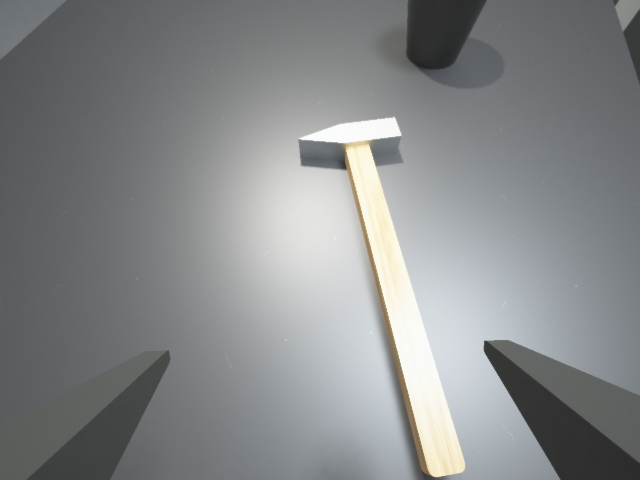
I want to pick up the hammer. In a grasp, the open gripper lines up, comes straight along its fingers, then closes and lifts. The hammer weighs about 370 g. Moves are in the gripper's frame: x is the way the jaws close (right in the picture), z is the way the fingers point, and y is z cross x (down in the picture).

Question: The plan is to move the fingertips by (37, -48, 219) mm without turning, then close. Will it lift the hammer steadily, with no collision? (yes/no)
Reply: yes
